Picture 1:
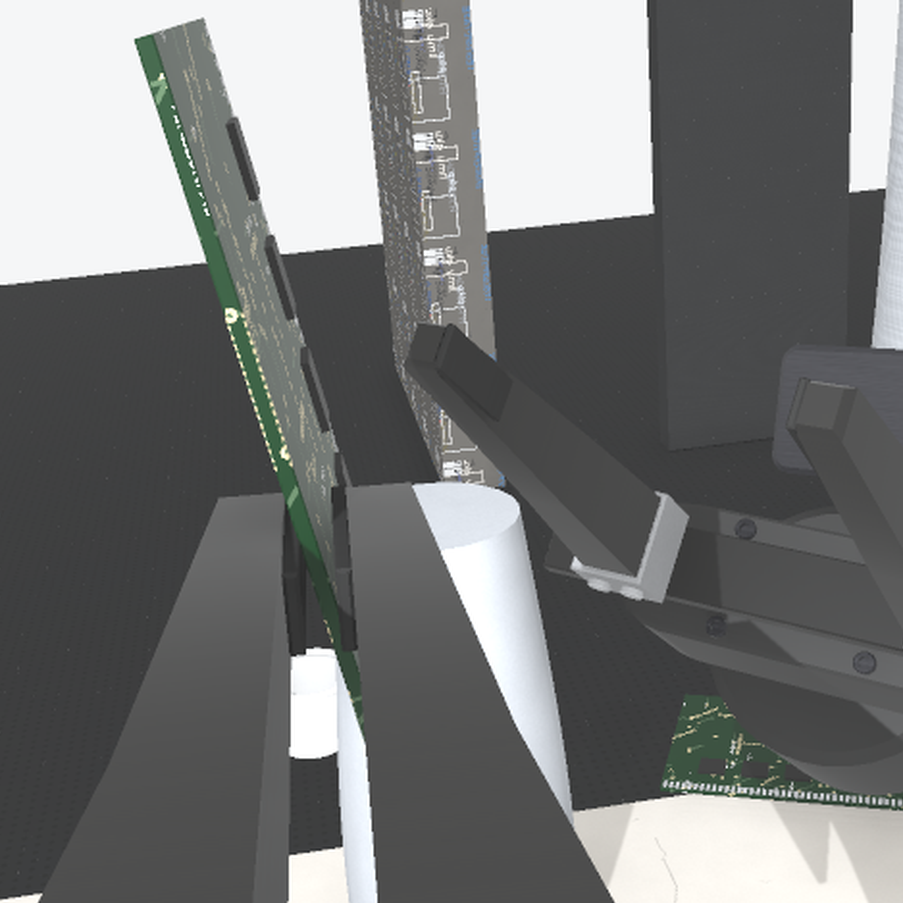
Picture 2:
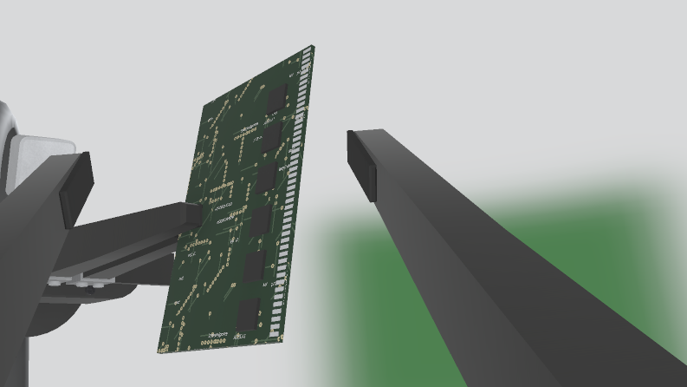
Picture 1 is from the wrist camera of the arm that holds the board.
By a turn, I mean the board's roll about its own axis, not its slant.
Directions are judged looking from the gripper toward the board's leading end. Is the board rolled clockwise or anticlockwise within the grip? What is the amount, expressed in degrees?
Anticlockwise, 12°

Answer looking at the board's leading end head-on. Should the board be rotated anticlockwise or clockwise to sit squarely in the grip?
Anticlockwise

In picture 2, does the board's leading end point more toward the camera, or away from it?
Toward

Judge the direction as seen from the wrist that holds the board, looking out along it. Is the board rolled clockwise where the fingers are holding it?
No
